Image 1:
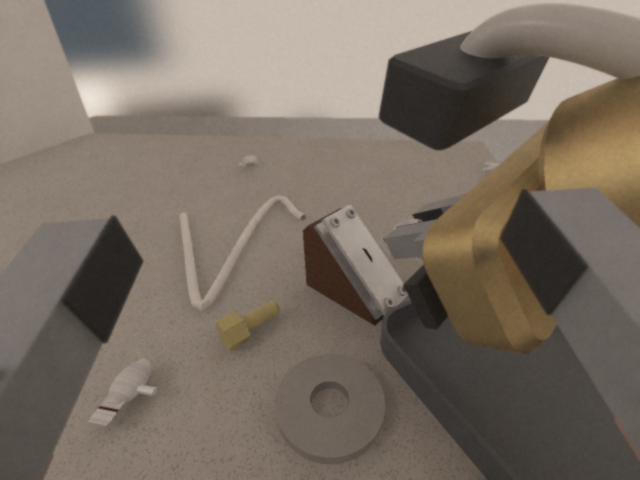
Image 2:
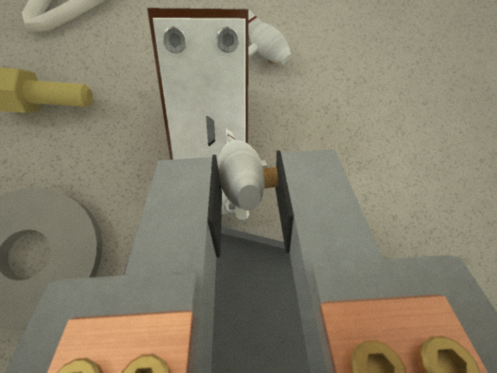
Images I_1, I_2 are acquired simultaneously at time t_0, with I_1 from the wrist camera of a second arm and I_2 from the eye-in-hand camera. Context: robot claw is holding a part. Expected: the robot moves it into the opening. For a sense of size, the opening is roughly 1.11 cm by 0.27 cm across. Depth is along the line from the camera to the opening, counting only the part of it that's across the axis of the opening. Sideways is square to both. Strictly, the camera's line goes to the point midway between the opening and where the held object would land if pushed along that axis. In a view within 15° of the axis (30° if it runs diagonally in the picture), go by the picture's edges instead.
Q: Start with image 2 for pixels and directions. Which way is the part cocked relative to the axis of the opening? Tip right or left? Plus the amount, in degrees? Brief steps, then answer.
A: Tip at (230, 142)
30 mm back along its center line: (245, 187)
If it were straight, that would be at (242, 189)
The difference has a component of 3.3 px right
At about 4.24 px/mm, that's 3.3 / 4.24 = 0.8 mm
Its tail end leans asin(0.8 / 30) = 2° that way, so its tip points left
So: 2° left

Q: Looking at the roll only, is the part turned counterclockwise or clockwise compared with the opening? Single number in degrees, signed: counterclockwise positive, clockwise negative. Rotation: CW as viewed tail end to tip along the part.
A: 3

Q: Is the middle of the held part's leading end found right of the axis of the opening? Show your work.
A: Tip at (230, 142), opening at (210, 131)
Gap along the axis ≈ 7.4 mm
Pushed straight in, it lands at (227, 135)
Its miss has a component of 16.0 px right
Scale that way ≈ 2.86 px/mm
Offset = 16.0 / 2.86 = 5.6 mm
So: yes

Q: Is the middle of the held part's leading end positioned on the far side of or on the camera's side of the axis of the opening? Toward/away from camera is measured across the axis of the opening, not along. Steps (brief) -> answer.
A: Image 2: tip at (230, 142), opening at (210, 131)
Image 1: tip at (382, 248), opening at (368, 254)
Let g be the gap along the axis, d the offset away from image 2's camera, and s the offset to the right in image 2
s ≈ 5.6 mm
In image 2 it looks 4.3 mm out along the axis: 0.33 g + 0.94 d - 0.08 s = 4.3
In image 1 it looks 9.4 mm out along the axis: 0.68 g + 0.15 d + 0.72 s = 9.4
Solving: g = 7.3 mm, d = 2.5 mm
So: far side

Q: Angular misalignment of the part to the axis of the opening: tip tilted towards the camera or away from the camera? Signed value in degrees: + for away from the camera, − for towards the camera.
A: 1
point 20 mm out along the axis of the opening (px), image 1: (388, 243)
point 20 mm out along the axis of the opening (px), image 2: (213, 154)
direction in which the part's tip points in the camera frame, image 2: [-0.18, -0.48, 0.86]
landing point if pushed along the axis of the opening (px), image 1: (375, 253)
